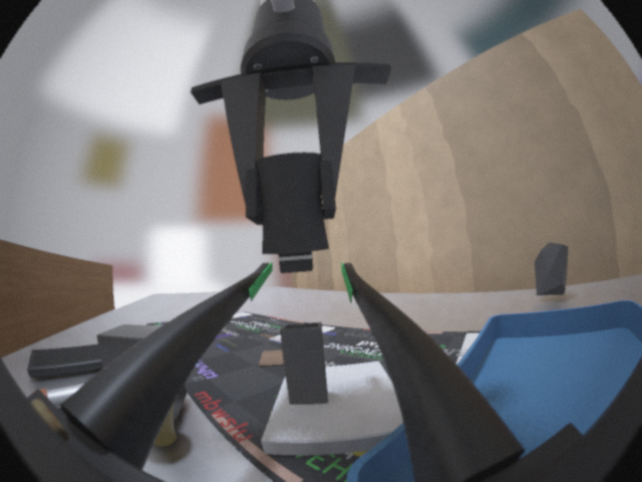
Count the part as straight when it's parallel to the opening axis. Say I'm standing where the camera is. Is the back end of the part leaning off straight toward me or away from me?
Toward

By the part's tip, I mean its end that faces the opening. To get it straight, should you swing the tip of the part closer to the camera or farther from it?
closer

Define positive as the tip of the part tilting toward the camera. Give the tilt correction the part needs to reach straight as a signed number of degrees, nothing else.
11
